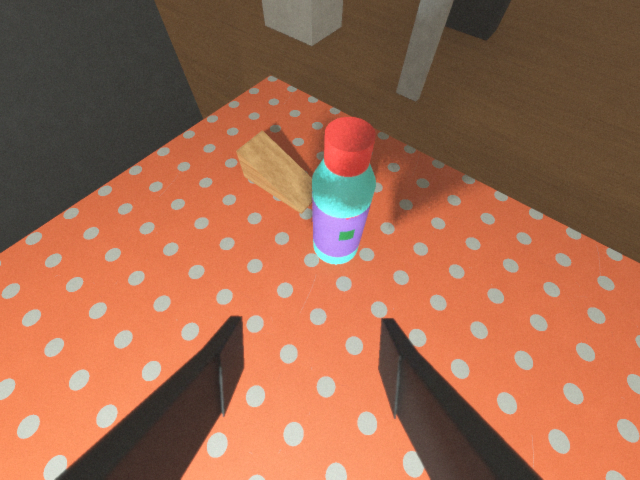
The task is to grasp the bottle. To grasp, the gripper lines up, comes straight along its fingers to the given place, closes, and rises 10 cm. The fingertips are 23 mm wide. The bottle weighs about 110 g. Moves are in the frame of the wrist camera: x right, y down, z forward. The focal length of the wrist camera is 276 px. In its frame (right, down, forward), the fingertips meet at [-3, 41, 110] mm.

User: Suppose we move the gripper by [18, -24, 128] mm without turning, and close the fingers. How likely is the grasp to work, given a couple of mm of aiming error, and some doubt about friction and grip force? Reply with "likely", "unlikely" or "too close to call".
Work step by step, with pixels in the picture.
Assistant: Open fingertips: [305, 258] and [368, 259]
Their height above the table: 17 mm
Way in: clear.
The fingers overlap it by 8 mm from their tips.
They meet a corner or a slope.
That's too steep for friction to hold.
Answer: unlikely

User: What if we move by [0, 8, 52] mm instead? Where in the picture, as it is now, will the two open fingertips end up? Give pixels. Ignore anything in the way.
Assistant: [268, 322] and [360, 323]

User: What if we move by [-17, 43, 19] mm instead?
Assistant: [218, 418] and [334, 419]

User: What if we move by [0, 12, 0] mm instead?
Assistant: [243, 372] and [379, 374]

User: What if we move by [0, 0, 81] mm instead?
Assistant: [276, 298] and [354, 299]

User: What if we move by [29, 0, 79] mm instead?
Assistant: [318, 299] and [397, 300]

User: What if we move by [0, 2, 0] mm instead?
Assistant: [243, 348] and [379, 349]

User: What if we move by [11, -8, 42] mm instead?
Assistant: [285, 298] and [383, 299]

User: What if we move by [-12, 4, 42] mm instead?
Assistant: [242, 321] and [340, 322]
